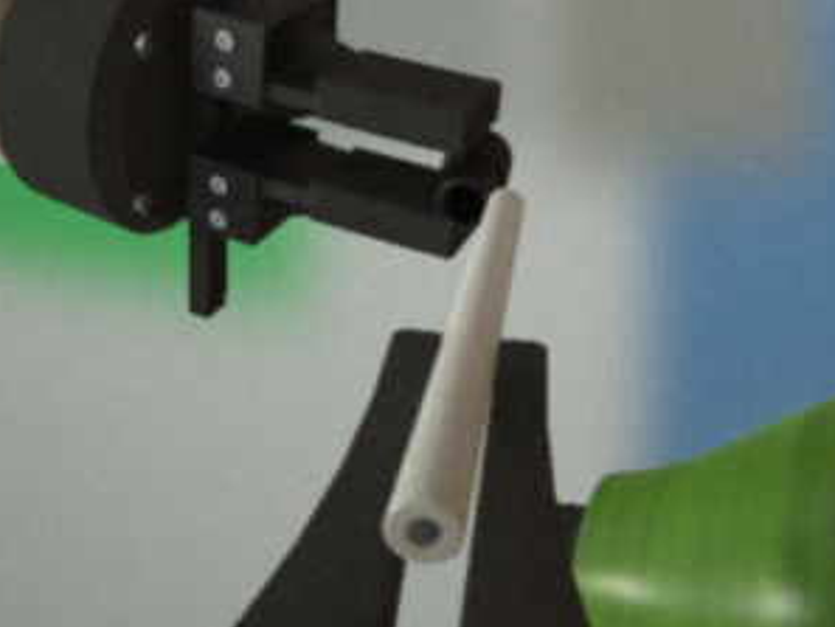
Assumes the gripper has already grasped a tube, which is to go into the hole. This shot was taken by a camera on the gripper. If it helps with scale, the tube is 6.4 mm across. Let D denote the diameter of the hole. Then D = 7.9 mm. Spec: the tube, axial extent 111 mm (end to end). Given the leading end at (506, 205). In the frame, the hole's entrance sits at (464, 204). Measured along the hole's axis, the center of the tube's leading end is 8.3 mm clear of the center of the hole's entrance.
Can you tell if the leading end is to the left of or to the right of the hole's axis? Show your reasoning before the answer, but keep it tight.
Leading end at (506, 205), hole at (464, 204)
Gap along the axis ≈ 8.3 mm
Pushed straight in, it lands at (511, 186)
Its miss has a component of 40.1 px to the right
Scale that way ≈ 5.53 px/mm
Offset = 40.1 / 5.53 = 7.3 mm
Final answer: right
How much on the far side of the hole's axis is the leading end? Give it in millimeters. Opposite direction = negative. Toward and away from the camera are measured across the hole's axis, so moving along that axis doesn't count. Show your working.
Leading end at (506, 205), hole at (464, 204)
Gap along the axis ≈ 8.3 mm
Pushed straight in, it lands at (511, 186)
Its miss has a component of 30.1 px nearer to the camera
Scale that way ≈ 4.88 px/mm
Offset = 30.1 / 4.88 = 6.2 mm
Final answer: -6.2
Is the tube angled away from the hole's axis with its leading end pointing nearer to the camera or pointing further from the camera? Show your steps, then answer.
If it were straight, the tube would be seen about 26° from end-on
It's seen about 14° from end-on
Its back end leans 26 - 14 = 12° nearer to the camera, so its leading end points further from the camera
Final answer: further
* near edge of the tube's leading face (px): (511, 189)
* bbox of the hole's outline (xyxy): [442, 185, 485, 224]
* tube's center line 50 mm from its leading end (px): (483, 296)
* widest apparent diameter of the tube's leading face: 37 px
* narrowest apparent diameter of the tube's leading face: 34 px
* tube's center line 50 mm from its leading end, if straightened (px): (469, 360)
